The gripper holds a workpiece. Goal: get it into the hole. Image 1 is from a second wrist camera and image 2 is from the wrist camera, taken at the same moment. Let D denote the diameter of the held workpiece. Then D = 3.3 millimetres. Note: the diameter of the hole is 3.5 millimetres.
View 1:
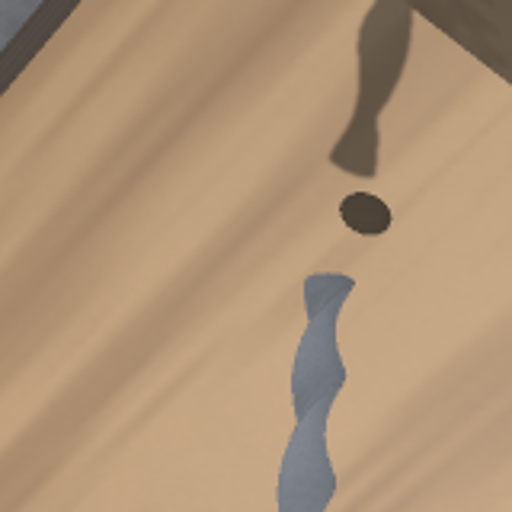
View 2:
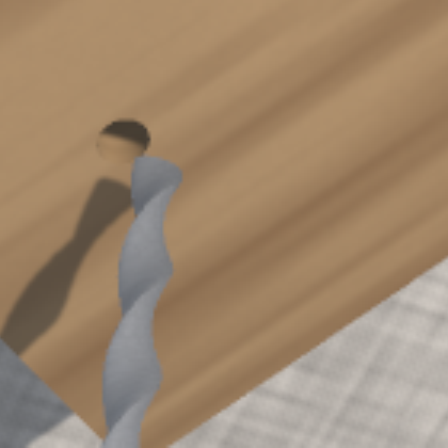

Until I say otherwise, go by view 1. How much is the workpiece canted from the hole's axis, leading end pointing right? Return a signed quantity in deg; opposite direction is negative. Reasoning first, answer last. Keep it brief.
Leading end at (329, 282)
10 mm back along its center line: (316, 399)
If it were straight, that would be at (282, 404)
The difference has a component of 29.9 px right
At about 17.11 px/mm, that's 29.9 / 17.11 = 1.7 mm
Its rear end leans asin(1.7 / 10) = 10° that way, so its leading end points left
Answer: -10
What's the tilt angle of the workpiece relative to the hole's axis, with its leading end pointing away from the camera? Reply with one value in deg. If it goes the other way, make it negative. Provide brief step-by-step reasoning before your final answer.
If it were straight, the workpiece would be seen about 46° from end-on
It's seen about 40° from end-on
Its rear end leans 46 - 40 = 6° towards the camera, so its leading end points away from the camera
Answer: 6
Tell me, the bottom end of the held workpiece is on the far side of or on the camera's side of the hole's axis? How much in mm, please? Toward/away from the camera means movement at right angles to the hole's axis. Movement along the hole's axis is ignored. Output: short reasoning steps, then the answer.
View 1: leading end at (329, 282), hole at (365, 214)
View 2: leading end at (158, 167), hole at (123, 141)
Let g be the gap along the axis, d the offset away from view 1's camera, and s the offset to the right in view 1
s ≈ -0.6 mm
In view 1 it looks 4.6 mm out along the axis: 0.69 g + 0.72 d = 4.6
In view 2 it looks 2.0 mm out along the axis: 0.62 g - 0.56 d - 0.55 s = 2.0
Solving: g = 4.5 mm, d = 2.0 mm
Answer: 2.0 mm to the far side
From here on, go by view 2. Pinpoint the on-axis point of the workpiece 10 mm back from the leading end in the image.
(144, 281)
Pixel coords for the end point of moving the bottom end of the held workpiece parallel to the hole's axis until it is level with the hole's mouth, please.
(149, 122)
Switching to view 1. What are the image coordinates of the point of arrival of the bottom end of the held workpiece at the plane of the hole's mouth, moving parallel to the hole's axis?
(348, 233)
